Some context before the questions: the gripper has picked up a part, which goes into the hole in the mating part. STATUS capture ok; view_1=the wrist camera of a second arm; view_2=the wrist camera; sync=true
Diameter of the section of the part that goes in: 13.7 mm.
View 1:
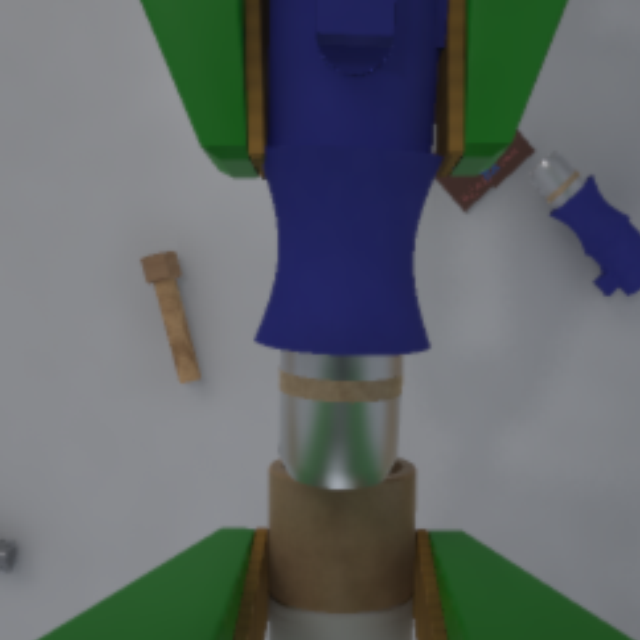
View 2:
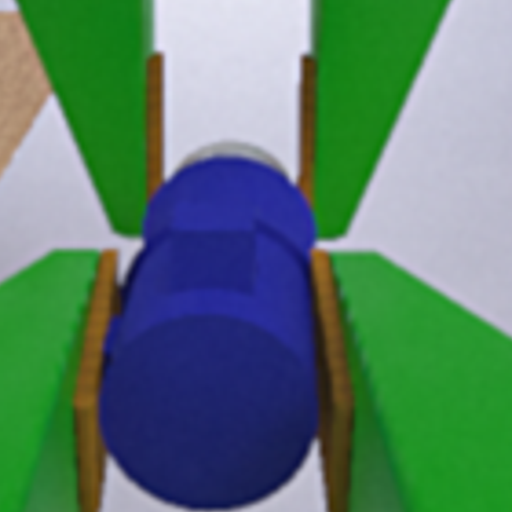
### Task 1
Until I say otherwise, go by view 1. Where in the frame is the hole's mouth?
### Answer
(342, 465)

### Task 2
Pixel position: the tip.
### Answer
(337, 474)

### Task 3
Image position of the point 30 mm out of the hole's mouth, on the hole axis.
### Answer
(345, 223)

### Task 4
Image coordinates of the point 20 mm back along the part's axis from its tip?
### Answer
(344, 297)

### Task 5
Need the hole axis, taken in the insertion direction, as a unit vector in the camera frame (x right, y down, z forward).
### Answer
[-0.01, 0.98, 0.19]

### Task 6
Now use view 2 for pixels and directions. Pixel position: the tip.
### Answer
(233, 197)

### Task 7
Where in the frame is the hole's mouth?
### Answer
(228, 272)

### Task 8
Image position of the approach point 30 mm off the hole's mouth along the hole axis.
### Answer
(224, 400)

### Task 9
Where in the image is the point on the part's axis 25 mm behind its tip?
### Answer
(224, 272)

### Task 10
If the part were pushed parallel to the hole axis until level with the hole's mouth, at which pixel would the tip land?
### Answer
(233, 193)

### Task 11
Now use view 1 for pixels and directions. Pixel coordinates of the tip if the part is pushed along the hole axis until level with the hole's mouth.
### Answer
(337, 485)

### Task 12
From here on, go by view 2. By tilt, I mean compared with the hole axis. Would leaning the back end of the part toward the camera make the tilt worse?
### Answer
Yes

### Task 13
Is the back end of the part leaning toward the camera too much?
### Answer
Yes

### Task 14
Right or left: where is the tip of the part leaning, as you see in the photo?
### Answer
right

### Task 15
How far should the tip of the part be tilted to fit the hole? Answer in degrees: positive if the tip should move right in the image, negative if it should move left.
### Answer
-2°

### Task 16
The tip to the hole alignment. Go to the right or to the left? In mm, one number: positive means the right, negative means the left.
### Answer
-0.4

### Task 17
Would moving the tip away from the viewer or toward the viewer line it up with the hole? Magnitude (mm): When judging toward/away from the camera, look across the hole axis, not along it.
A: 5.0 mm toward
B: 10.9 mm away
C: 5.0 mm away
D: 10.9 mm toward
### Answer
B

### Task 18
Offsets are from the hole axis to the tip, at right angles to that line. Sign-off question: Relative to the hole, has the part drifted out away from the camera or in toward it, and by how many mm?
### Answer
In toward the camera, 10.9 mm

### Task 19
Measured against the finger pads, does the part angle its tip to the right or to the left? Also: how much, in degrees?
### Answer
3 degrees right

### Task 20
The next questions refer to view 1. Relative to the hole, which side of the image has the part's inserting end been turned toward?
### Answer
Left
